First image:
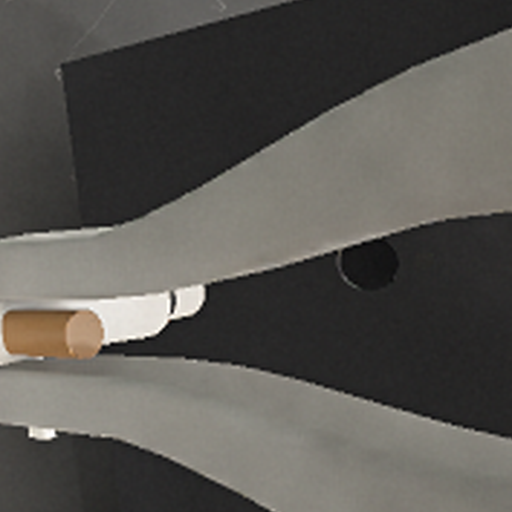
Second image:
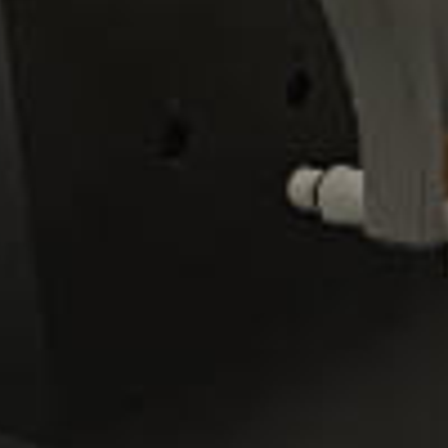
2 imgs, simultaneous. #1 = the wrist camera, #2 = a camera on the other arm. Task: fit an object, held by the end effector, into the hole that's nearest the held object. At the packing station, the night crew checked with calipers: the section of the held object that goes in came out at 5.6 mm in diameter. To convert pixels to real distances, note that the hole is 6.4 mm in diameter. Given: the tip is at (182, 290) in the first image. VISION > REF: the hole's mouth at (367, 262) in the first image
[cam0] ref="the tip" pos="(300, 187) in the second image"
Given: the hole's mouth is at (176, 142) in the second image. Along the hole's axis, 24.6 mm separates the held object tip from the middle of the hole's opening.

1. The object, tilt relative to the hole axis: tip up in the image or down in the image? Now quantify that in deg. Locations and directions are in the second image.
0°
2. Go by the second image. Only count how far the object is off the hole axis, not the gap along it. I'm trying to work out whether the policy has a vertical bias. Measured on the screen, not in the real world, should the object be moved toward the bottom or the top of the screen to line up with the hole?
Top
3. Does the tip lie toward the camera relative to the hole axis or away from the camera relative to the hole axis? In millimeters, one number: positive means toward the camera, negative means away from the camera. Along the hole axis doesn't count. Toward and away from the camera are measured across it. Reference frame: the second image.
-0.5
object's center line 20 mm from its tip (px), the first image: (40, 321)
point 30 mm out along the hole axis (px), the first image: (172, 306)
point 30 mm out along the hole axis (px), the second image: (332, 170)
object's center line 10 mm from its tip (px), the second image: (355, 197)
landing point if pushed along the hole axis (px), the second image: (174, 163)
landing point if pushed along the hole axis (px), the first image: (337, 256)
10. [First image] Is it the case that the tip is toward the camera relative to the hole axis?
no
